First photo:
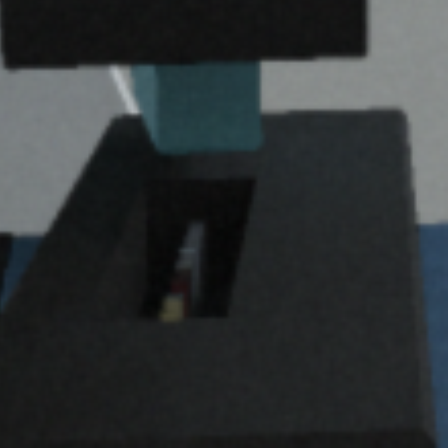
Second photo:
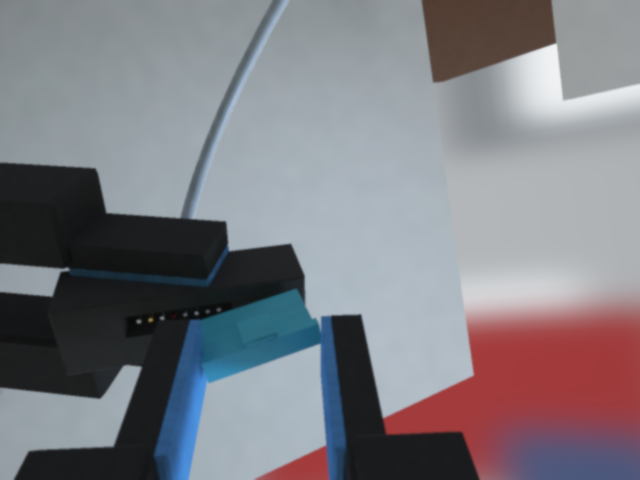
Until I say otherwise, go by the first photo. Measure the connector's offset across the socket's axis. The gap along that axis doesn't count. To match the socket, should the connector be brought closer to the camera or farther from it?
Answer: Closer
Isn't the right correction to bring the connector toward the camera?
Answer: Yes
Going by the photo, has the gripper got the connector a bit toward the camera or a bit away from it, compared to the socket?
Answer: A bit away from the camera, 15 mm.
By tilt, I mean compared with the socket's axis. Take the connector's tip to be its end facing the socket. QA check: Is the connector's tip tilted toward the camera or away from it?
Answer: The tip is tilted 4° toward the camera.
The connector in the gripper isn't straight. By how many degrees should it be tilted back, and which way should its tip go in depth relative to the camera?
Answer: 4°, tip away from the camera
